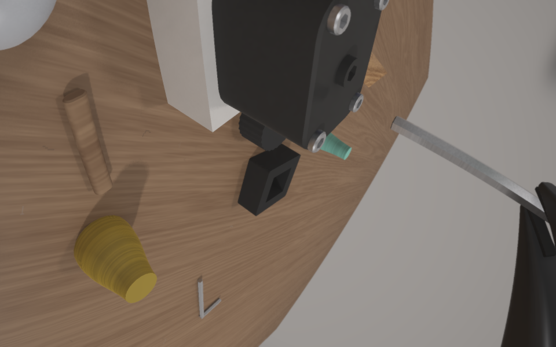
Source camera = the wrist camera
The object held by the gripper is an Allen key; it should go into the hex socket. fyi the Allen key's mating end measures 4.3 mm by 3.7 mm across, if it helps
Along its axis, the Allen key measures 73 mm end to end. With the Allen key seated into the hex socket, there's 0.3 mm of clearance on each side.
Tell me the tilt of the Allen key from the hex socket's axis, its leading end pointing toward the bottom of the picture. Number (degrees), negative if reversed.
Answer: 2
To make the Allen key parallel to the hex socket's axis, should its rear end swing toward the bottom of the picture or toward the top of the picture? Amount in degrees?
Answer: Down, 2 degrees
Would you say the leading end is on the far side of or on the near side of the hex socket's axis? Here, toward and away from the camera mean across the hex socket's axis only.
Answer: Far side
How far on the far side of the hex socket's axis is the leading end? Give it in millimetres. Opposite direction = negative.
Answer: 3
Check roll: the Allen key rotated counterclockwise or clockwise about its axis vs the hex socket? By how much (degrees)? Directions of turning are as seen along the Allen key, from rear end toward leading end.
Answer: Hard to tell from this view: somewhere between 9 degrees clockwise and 20 degrees counterclockwise. I'd look again from closer, or from another side.
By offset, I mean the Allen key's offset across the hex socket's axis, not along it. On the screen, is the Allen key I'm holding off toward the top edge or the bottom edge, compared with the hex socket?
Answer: bottom
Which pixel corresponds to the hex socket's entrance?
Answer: (352, 73)
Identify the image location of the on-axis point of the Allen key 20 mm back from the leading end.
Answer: (461, 159)
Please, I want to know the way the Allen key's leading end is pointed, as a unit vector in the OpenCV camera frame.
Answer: [-0.79, -0.48, 0.38]
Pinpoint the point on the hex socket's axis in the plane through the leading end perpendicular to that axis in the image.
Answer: (403, 99)
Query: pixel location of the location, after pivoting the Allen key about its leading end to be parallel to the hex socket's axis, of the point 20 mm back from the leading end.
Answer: (460, 161)
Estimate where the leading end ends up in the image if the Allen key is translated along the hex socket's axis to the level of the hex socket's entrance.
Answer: (345, 96)
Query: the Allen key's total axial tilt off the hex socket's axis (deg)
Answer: 2 degrees
